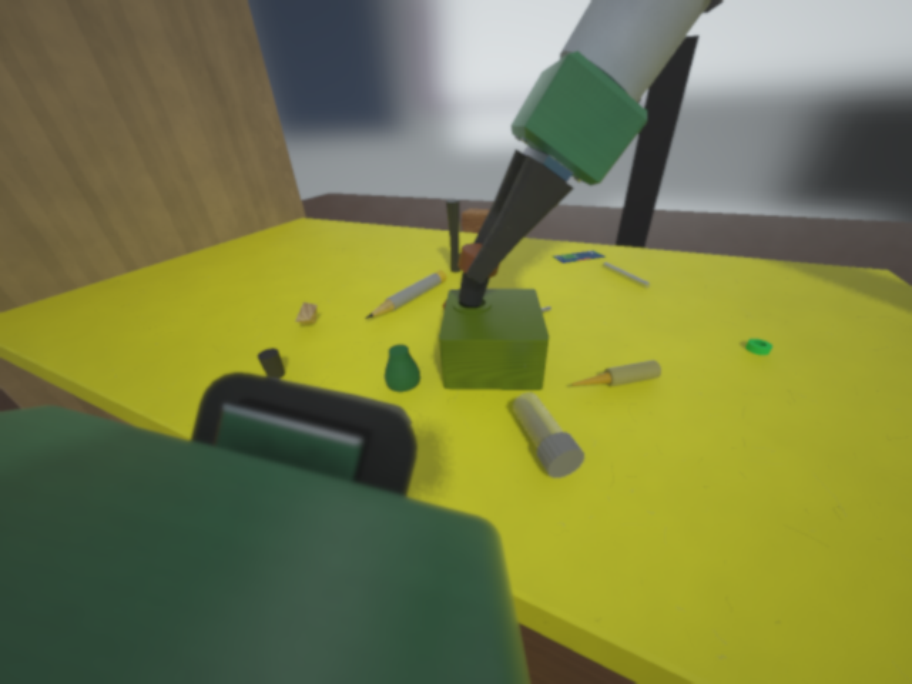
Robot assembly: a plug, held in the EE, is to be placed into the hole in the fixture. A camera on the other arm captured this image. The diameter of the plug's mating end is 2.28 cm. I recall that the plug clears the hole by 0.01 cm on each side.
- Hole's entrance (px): (472, 302)
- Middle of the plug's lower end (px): (470, 299)
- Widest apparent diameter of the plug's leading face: 24 px
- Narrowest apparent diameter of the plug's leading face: 11 px
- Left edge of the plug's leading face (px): (458, 297)
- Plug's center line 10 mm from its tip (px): (472, 289)
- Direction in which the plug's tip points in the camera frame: [-0.19, 0.80, 0.56]
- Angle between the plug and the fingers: 20 degrees
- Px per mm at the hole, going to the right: 1.2
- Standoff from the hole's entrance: 2.5 mm
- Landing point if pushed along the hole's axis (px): (470, 302)

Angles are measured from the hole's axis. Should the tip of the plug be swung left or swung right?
It should be swung right.

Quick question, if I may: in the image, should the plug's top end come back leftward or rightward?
It should come back 13° leftward.

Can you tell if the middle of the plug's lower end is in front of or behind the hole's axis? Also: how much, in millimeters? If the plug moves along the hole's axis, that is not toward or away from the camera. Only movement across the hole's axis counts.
Hard to tell from this view: somewhere between 7.0 mm in front and 5.0 mm behind. I'd look again from closer, or from another side.
